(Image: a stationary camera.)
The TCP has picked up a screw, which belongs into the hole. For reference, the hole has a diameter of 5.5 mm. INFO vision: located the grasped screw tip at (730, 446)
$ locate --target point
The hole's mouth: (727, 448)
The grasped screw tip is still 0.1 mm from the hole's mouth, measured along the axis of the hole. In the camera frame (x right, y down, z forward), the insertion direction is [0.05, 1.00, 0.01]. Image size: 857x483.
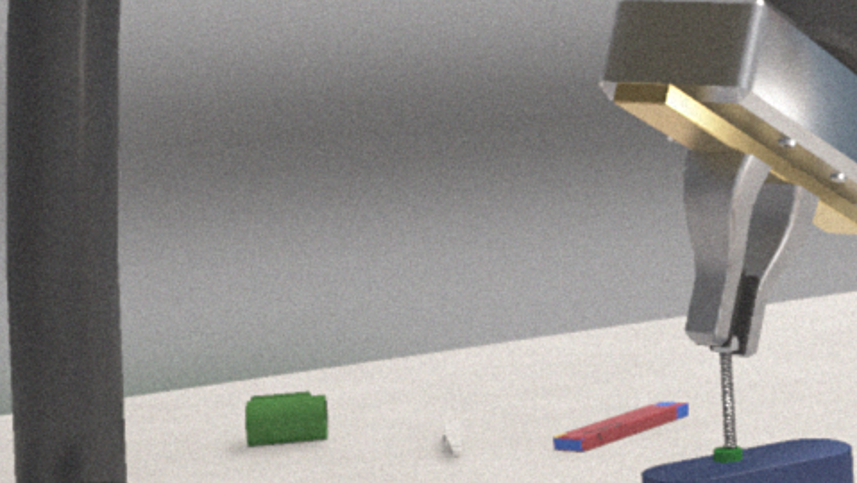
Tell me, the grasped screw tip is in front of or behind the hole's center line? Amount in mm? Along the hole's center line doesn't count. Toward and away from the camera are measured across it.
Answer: Can't tell exactly from this view: somewhere between 1.0 mm in front and 9.0 mm behind. I'd look again from closer, or from another side.
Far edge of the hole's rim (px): (727, 446)
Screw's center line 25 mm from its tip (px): (725, 358)
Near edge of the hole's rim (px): (727, 450)
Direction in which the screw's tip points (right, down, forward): [0.05, 1.00, 0.01]
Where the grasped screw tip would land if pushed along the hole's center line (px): (730, 446)
